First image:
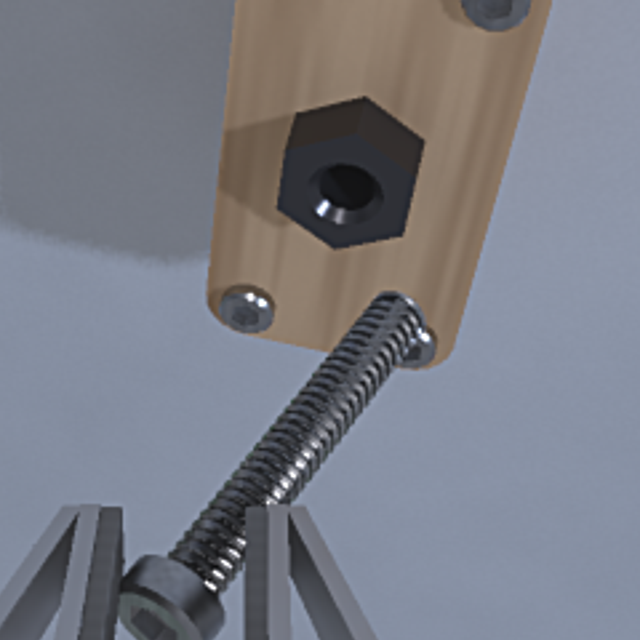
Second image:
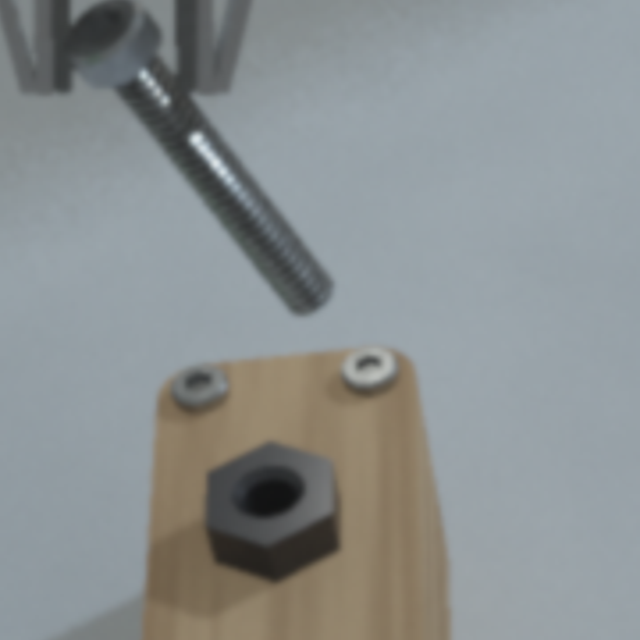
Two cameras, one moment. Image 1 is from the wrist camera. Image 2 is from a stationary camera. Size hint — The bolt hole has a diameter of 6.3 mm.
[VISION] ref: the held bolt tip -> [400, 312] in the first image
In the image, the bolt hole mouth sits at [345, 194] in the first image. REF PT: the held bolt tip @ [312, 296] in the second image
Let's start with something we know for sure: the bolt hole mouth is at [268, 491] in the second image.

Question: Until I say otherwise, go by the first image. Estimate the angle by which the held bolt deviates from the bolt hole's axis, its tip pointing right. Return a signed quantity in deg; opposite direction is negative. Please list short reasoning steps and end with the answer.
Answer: Tip at [400, 312]
30 mm back along its center line: [235, 523]
If it were straight, that would be at [349, 555]
The difference has a component of 119.1 px left
At about 11.53 px/mm, that's 119.1 / 11.53 = 10.3 mm
Its back end leans asin(10.3 / 30) = 20° that way, so its tip points right
Answer: 20
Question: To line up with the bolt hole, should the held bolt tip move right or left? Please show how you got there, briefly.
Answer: Tip at [400, 312], bolt hole at [345, 194]
Gap along the axis ≈ 22.7 mm
Pushed straight in, it lands at [432, 162]
Its miss has a component of 77.8 px right
Scale that way ≈ 9.33 px/mm
Offset = 77.8 / 9.33 = 8.3 mm
Answer: Left
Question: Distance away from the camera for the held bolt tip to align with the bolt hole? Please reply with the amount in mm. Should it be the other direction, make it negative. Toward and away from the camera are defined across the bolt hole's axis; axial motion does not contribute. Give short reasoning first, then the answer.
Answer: The first image: tip at [400, 312], bolt hole at [345, 194]
The second image: tip at [312, 296], bolt hole at [268, 491]
Let g be the gap along the axis, d the offset away from the first image's camera, and s the offset to the right in the first image
s ≈ 8.3 mm
In the first image it looks 9.6 mm out along the axis: 0.66 g + 0.75 d - 0.03 s = 9.6
In the second image it looks 19.7 mm out along the axis: 0.71 g - 0.69 d - 0.14 s = 19.7
Solving: g = 22.7 mm, d = -6.9 mm
Answer: 6.9
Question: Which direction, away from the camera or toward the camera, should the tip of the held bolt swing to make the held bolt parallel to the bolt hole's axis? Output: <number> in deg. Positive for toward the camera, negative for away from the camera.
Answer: -4
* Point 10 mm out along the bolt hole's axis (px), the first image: [329, 256]
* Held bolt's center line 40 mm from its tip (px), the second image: [115, 46]
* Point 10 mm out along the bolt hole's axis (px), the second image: [253, 429]
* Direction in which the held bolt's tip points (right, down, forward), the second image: [0.40, 0.57, 0.72]
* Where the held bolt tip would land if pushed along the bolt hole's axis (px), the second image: [342, 443]
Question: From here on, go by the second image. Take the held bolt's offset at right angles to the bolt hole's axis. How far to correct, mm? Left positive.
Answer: 9.4 mm
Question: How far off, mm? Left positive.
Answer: -9.4 mm
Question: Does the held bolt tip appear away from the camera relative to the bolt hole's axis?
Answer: Yes
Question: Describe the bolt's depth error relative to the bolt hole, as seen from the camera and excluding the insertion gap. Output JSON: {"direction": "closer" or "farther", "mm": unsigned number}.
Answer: {"direction": "farther", "mm": 5.2}
